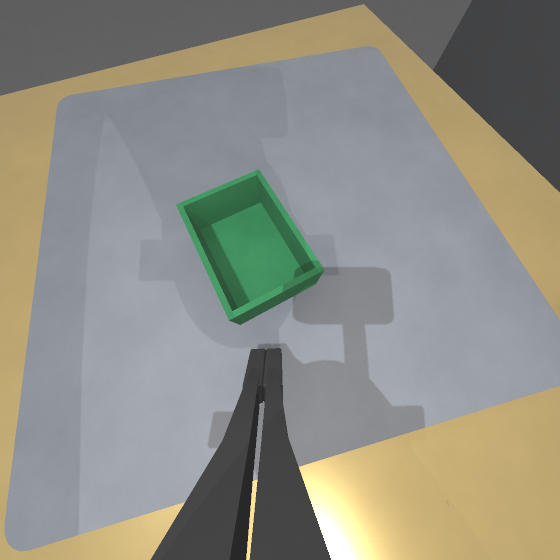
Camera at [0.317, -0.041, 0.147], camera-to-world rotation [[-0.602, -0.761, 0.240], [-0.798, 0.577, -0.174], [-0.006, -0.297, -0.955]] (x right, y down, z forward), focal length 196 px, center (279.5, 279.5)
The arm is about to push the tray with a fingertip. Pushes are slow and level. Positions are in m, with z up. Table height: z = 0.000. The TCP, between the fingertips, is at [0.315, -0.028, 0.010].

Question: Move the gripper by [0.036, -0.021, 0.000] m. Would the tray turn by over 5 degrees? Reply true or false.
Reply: false
